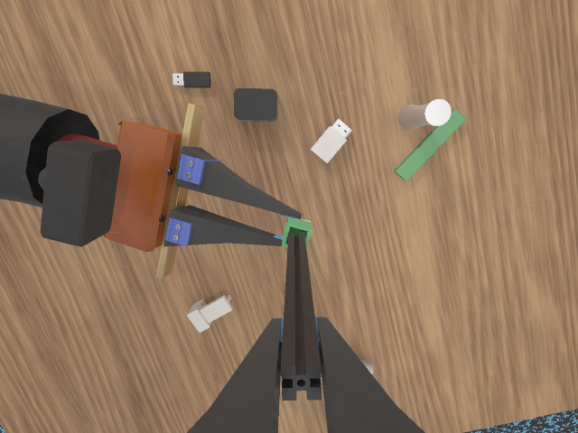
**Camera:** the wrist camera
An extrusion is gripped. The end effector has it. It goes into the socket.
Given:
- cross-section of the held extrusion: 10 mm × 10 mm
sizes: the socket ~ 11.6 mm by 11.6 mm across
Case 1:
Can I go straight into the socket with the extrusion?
No. Twist the extrusion 16.6 degrees clockwise, as seen from its back end. Then slide it straight in.
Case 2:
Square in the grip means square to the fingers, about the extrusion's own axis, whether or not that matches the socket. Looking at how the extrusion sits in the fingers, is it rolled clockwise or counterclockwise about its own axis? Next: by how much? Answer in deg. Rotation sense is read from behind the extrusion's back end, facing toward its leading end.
0.0 degrees
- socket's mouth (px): (296, 237)
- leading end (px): (296, 239)
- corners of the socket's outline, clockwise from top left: (290, 227), (307, 231), (303, 248), (285, 244)
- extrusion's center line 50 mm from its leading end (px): (297, 267)
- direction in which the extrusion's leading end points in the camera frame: [0.01, -0.21, 0.98]
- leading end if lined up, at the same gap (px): (296, 239)
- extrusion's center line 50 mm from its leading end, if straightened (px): (297, 267)
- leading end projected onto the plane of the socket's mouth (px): (296, 238)
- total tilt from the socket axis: 0.0 degrees
